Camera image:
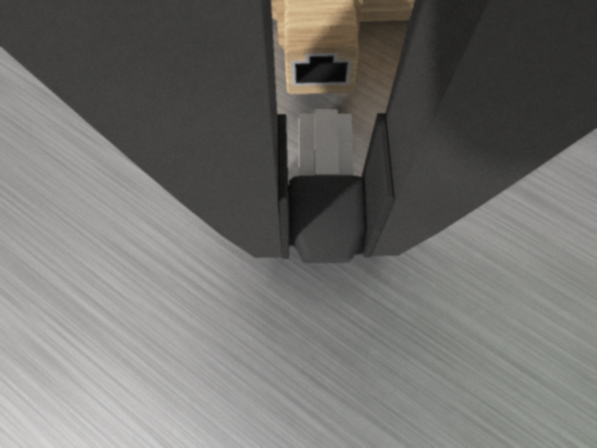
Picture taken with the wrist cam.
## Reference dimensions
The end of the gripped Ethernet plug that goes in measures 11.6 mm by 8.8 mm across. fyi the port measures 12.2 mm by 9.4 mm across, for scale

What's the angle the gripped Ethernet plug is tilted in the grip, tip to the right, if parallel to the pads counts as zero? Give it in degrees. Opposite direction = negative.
1
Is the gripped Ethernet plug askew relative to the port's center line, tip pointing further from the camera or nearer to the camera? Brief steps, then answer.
If it were straight, the gripped Ethernet plug would be seen about 55° from end-on
It's seen about 66° from end-on
Its tail end leans 66 - 55 = 11° further from the camera, so its tip points nearer to the camera
Final answer: Nearer
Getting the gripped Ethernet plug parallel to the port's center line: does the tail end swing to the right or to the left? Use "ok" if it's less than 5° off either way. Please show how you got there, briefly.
Tip at (324, 119)
30 mm back along its center line: (326, 249)
If it were straight, that would be at (330, 242)
The difference has a component of 3.6 px to the left
At about 4.78 px/mm, that's 3.6 / 4.78 = 0.8 mm
Its tail end leans asin(0.8 / 30) = 2° that way, so its tip points to the right
Final answer: ok
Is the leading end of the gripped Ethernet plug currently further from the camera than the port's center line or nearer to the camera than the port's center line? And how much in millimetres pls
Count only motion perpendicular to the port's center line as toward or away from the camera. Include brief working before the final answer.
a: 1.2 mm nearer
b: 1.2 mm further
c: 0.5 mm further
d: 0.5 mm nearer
Tip at (324, 119), port at (321, 72)
Gap along the axis ≈ 12.2 mm
Pushed straight in, it lands at (322, 76)
Its miss has a component of 3.5 px further from the camera
Scale that way ≈ 2.81 px/mm
Offset = 3.5 / 2.81 = 1.2 mm
Final answer: b
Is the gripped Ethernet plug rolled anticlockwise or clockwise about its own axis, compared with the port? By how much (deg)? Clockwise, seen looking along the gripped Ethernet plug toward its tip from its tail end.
Clockwise, 1°
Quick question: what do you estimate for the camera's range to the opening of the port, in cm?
12.3 cm
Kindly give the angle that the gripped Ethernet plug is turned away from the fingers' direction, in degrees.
101°
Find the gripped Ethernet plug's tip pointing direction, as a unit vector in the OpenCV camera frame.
[-0.01, -0.98, 0.21]
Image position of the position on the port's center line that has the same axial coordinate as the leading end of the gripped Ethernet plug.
(323, 116)
